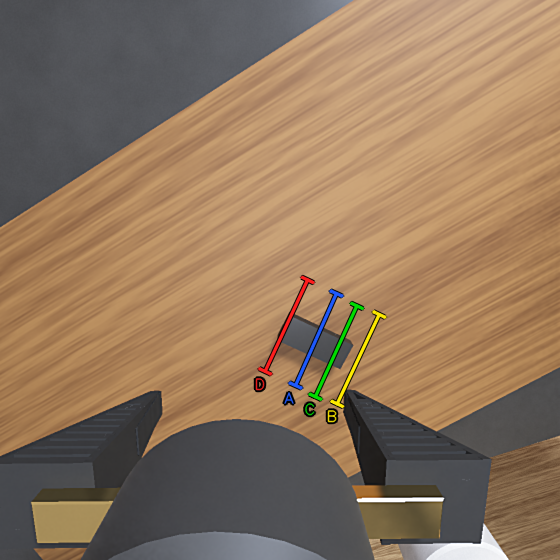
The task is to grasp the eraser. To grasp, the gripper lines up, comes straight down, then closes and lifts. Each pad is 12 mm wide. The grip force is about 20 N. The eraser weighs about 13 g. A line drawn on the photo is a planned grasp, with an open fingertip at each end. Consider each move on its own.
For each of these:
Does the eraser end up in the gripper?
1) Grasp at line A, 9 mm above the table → Yes.
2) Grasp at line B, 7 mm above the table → No.
